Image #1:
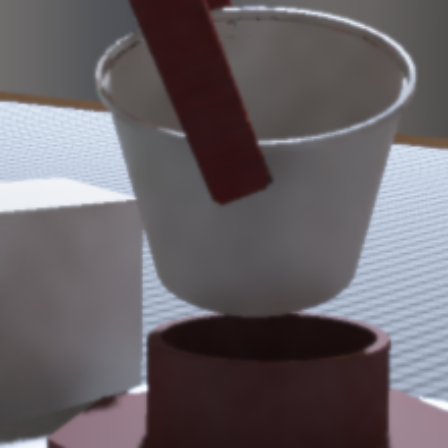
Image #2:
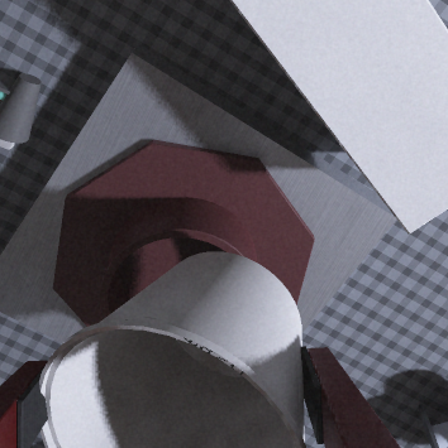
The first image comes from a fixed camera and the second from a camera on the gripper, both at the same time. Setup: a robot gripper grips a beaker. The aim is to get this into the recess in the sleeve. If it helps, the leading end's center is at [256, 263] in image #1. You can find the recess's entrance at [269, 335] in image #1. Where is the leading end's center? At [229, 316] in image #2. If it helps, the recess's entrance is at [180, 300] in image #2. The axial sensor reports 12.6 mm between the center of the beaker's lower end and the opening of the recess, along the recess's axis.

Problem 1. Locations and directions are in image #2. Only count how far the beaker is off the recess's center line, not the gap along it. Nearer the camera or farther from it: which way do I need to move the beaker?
Farther from it.
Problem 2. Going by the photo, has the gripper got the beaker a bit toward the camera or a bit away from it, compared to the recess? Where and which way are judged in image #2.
A bit toward the camera, 4.5 mm.
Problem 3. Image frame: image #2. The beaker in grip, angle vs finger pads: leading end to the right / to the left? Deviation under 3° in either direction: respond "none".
Right
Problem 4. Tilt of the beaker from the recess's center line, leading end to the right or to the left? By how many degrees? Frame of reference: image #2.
Right, 19.3°
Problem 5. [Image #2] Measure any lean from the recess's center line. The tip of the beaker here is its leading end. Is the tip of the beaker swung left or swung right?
It's swung right.
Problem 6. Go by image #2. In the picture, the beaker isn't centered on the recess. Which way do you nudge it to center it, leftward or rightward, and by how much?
Leftward, 15.5 mm
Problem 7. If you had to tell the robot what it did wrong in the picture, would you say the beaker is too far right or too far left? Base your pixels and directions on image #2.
I'd say it's too far right.
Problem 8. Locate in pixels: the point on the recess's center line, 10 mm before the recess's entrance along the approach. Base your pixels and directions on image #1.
[270, 290]
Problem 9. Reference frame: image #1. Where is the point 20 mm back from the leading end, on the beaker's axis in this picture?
[256, 184]
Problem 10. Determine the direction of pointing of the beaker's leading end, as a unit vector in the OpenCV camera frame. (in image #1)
[-0.03, 0.89, 0.46]
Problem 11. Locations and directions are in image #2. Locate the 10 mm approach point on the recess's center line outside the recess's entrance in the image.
[178, 322]
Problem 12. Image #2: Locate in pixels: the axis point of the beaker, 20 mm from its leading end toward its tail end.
[206, 365]
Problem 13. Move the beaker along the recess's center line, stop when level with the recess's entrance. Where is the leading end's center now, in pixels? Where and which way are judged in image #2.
[228, 289]
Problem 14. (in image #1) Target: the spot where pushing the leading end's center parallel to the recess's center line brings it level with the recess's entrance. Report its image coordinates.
[255, 319]
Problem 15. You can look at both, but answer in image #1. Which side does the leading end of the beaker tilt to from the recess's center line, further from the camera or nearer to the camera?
Further
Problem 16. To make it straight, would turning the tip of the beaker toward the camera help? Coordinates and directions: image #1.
Yes
